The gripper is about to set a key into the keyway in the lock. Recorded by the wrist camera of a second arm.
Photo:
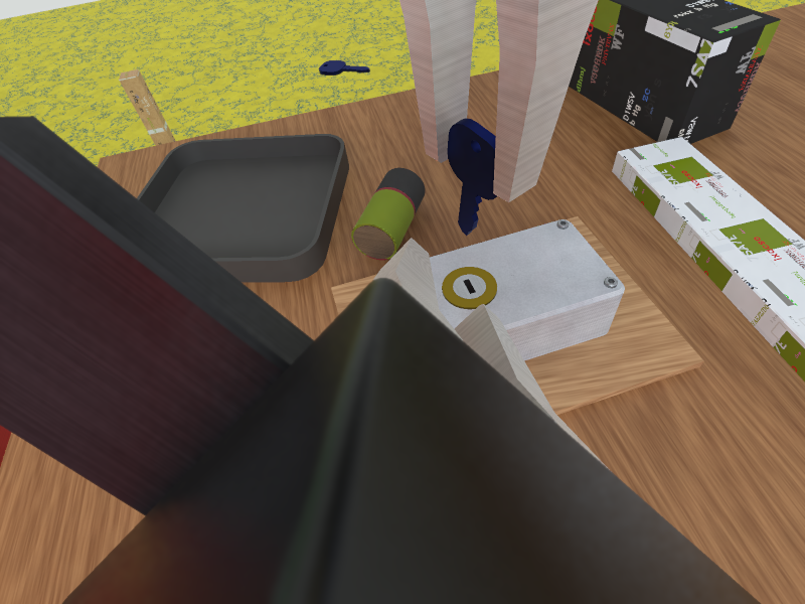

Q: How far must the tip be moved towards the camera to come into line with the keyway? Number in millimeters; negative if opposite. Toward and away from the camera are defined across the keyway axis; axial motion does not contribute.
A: -0.6
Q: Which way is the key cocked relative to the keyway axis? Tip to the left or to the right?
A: Left
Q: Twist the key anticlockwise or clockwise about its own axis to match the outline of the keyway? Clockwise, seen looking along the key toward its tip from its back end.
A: Clockwise
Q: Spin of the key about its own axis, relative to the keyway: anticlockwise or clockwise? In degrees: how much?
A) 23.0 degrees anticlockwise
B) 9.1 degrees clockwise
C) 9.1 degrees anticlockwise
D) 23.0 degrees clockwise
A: A
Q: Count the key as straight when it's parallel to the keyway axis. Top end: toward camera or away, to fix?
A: away
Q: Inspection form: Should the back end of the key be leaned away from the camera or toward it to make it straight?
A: The back end should be leaned 12.2° away from the camera.
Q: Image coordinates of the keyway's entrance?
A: (469, 286)
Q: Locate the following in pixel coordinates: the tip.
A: (466, 232)
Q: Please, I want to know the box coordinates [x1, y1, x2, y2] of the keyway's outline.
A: [462, 279, 476, 294]
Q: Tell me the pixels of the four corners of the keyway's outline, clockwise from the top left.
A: (462, 280), (468, 279), (476, 292), (470, 294)
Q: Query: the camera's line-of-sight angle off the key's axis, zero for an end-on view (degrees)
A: 36.1
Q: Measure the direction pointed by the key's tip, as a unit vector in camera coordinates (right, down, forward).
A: [0.03, 0.46, 0.89]
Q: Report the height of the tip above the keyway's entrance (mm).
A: 30.5
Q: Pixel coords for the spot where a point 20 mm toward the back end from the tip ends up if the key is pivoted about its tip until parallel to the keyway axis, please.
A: (466, 187)
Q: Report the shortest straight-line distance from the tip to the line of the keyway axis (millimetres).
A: 1.4
